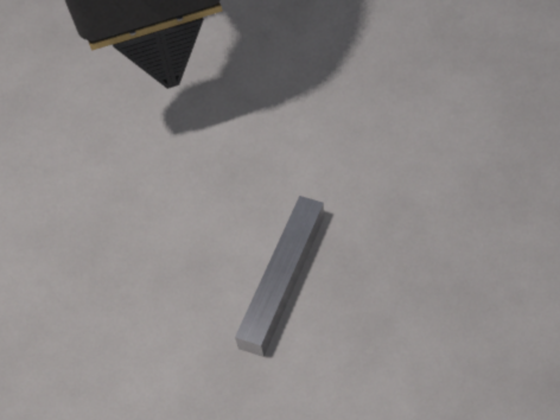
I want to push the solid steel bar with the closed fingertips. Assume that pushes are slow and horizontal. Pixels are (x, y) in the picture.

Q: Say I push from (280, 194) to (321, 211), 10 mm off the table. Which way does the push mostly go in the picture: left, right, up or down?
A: right

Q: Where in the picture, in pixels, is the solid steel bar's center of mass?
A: (282, 273)

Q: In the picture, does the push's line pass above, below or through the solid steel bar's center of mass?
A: Above it

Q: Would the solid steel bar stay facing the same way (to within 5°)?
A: No
